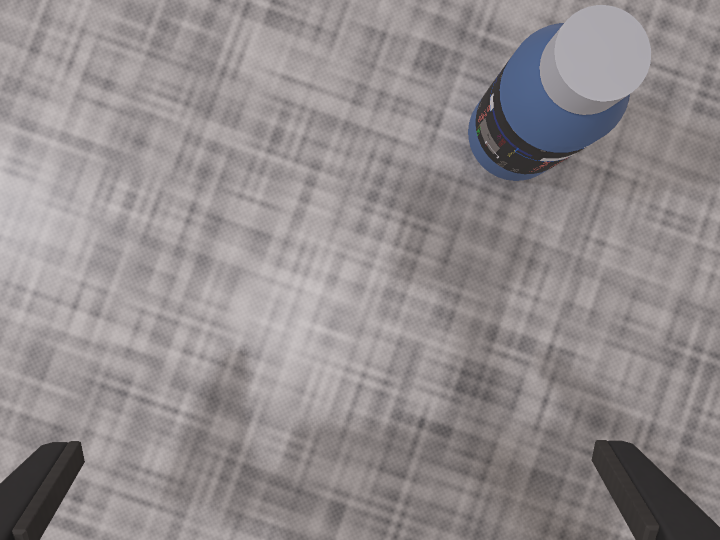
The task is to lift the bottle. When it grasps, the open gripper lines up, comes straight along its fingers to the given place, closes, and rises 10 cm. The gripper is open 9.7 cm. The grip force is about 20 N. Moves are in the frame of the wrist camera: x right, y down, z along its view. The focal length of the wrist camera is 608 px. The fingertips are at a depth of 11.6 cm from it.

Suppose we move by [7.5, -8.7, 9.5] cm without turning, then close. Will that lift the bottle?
Yes

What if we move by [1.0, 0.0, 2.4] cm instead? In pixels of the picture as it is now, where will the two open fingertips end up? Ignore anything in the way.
[174, 418] and [594, 418]

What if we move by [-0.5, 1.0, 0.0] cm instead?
[55, 503] and [565, 500]

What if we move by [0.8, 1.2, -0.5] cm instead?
[116, 524] and [645, 520]

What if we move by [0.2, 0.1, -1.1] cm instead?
[63, 474] and [625, 472]

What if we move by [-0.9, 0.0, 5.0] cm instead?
[134, 396] and [491, 396]

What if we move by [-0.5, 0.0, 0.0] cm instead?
[56, 450] and [566, 449]

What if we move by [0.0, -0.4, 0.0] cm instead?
[83, 430] and [592, 429]
